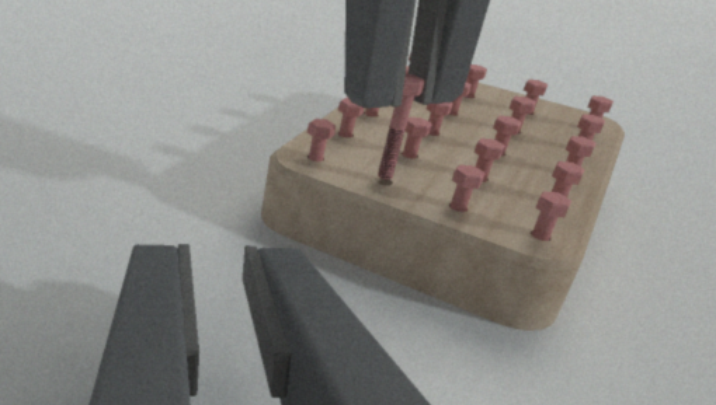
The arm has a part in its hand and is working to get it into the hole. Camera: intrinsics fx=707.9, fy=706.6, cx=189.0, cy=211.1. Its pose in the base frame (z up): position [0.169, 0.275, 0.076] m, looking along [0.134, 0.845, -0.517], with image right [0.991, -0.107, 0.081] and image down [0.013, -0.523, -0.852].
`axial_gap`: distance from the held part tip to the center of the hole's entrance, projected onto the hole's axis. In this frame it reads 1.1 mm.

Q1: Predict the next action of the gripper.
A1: It's lined up and straight, so slide it straight in.
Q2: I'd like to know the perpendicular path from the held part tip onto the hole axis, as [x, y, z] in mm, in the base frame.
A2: [0.0, 0.0, 0.0]
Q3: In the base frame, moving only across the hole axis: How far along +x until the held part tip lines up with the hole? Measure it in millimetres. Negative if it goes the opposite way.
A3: 0
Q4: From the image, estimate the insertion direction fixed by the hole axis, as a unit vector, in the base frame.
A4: [0.00, 0.00, -1.00]
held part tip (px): (385, 176)
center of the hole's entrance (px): (383, 181)
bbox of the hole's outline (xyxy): [374, 176, 392, 185]
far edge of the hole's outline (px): (384, 177)
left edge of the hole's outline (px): (374, 179)
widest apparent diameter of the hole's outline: 19 px
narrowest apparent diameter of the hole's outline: 8 px
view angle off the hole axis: 64°
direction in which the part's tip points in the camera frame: [-0.08, 0.85, 0.52]
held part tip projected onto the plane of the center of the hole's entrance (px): (383, 181)
